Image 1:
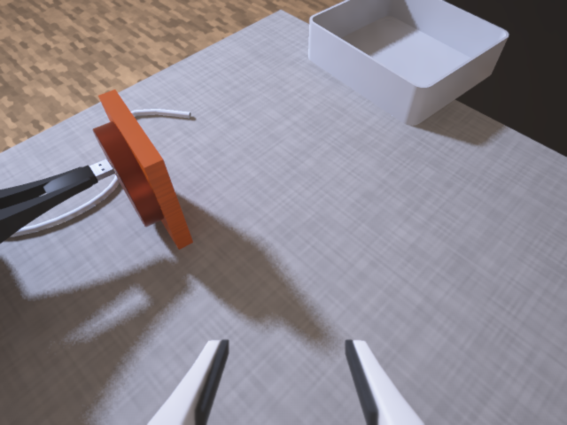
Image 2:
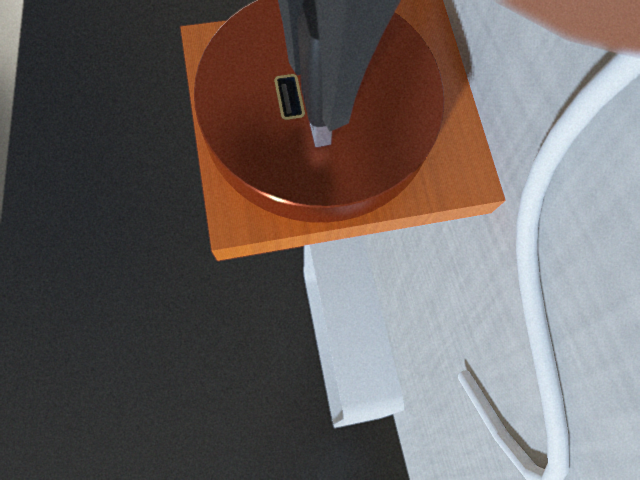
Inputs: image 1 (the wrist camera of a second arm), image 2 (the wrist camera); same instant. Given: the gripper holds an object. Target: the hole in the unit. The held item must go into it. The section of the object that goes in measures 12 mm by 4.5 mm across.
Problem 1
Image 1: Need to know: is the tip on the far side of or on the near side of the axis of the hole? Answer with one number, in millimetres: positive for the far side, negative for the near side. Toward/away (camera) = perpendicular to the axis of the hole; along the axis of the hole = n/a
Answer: 12.6
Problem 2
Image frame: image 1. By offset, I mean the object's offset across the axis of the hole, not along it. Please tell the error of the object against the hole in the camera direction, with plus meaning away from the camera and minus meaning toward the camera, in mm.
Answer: +12.6 mm
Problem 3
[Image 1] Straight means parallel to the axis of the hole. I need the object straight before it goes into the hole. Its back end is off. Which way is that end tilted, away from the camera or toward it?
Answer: Toward the camera.
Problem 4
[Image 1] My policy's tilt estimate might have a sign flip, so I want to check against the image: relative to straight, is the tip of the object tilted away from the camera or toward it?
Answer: The tip is tilted away from the camera.
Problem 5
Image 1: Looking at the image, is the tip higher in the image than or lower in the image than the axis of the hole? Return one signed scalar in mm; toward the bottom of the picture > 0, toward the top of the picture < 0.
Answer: -3.0
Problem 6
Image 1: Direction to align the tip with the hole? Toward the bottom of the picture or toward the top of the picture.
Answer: Down
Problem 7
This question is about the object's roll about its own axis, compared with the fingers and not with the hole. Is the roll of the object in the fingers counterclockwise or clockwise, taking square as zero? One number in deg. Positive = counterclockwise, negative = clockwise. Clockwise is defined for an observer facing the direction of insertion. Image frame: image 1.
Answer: -15
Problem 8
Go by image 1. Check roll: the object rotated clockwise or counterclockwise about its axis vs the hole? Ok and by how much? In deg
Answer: Counterclockwise, 1 degree
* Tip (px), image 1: (110, 166)
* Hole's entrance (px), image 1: (114, 169)
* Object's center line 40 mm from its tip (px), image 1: (50, 192)
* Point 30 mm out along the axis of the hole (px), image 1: (67, 189)
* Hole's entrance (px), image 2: (289, 96)
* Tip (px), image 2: (319, 127)
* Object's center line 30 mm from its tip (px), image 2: (319, 56)
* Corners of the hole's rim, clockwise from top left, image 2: (276, 78), (294, 76), (302, 114), (284, 117)
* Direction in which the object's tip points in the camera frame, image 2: [0.00, 0.32, 0.95]
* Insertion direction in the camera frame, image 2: [-0.05, 0.28, 0.96]
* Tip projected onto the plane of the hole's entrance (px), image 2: (318, 128)
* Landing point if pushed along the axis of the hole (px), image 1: (111, 165)
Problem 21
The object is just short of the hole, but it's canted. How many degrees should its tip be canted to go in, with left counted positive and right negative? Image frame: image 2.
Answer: +3°
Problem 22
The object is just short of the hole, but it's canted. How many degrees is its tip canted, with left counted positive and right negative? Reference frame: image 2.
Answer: -3°
